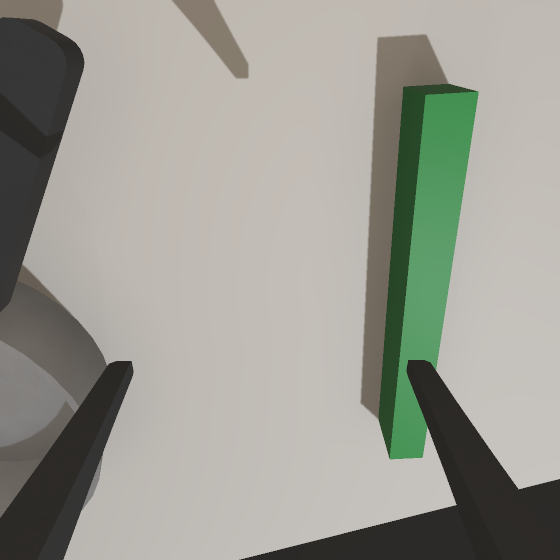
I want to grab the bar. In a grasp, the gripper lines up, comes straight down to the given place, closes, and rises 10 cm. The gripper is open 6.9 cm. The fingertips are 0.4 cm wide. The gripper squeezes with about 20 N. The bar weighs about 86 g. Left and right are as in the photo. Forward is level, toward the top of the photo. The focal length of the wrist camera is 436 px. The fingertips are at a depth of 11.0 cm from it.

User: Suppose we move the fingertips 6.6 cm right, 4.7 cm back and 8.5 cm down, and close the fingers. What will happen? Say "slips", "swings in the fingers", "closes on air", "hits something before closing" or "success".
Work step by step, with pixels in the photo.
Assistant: Open fingertips: (338, 323) and (482, 323)
Their height above the table: 1.7 cm
Way in: clear.
The fingers overlap it by 1.1 cm from their tips.
Width at the pads: 1.7 cm
Once gripped, the pads press on it head-on.
Weight: about 86 g
Center of mass: (414, 301), 1.1 cm horizontally from the middle of where it's gripped
The pads can hold that.
Answer: success
